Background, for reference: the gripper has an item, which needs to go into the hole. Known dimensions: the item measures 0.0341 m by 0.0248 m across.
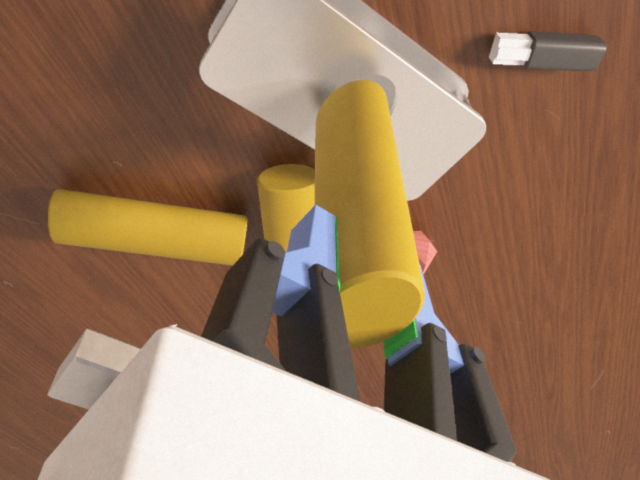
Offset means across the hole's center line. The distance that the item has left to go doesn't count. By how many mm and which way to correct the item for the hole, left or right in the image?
4.9 mm right
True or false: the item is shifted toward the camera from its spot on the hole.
True
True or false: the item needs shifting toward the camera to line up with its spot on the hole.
False
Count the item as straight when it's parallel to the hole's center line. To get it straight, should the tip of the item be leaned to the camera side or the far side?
Lean it 1.9° to the camera side.
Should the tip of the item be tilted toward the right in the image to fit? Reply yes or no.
no
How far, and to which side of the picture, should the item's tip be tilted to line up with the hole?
1.8° to the left
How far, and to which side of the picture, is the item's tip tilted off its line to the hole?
1.8° to the right
